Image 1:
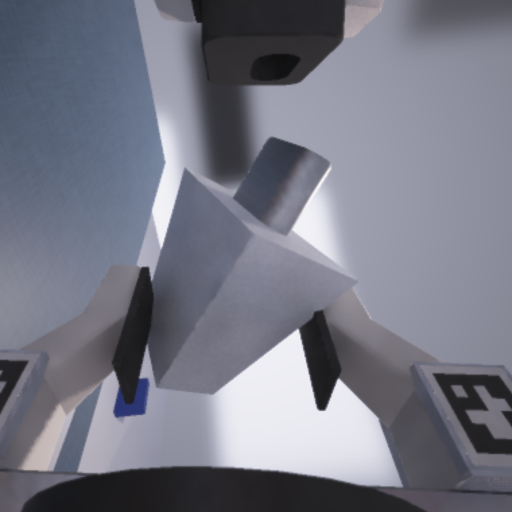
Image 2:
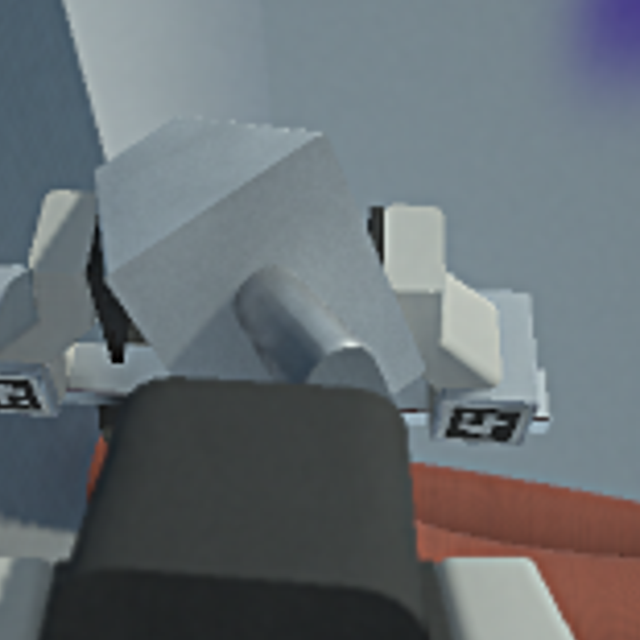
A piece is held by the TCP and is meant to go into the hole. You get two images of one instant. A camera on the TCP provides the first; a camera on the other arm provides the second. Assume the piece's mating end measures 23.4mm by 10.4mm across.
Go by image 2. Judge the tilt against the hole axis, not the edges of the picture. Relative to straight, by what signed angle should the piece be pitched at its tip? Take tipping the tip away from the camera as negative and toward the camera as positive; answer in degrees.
+2°
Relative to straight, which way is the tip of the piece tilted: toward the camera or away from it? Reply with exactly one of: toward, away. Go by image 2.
away
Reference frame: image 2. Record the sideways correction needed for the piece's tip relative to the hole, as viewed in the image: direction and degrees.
Left, 29°
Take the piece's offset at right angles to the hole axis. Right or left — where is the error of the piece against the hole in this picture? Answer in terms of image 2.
Right
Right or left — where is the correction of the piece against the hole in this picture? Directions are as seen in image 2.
Left
